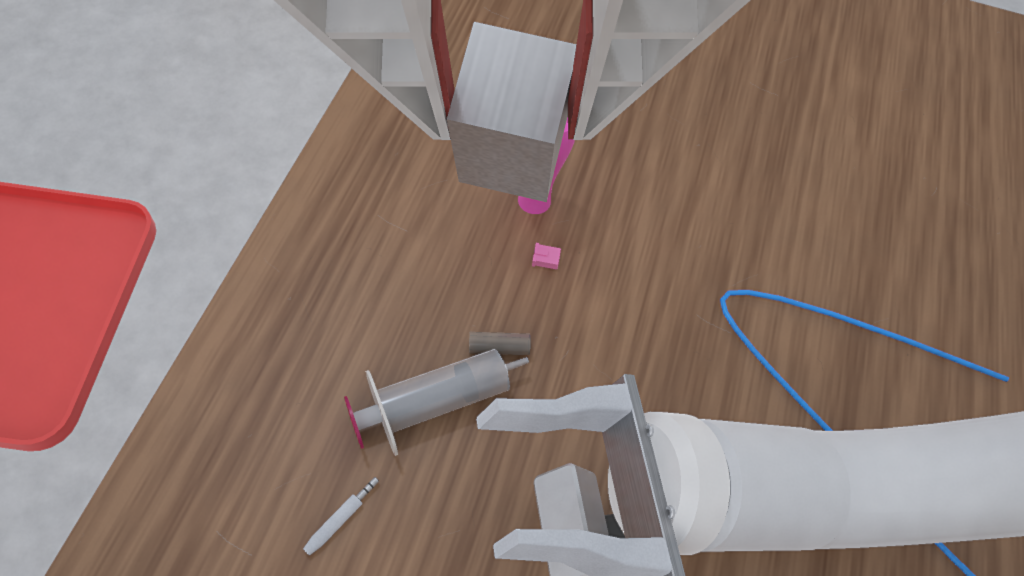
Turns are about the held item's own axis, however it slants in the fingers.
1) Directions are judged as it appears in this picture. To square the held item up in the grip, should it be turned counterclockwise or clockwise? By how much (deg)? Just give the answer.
counterclockwise, 14°
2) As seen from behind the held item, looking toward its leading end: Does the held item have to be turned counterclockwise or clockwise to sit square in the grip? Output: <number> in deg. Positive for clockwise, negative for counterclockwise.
-14
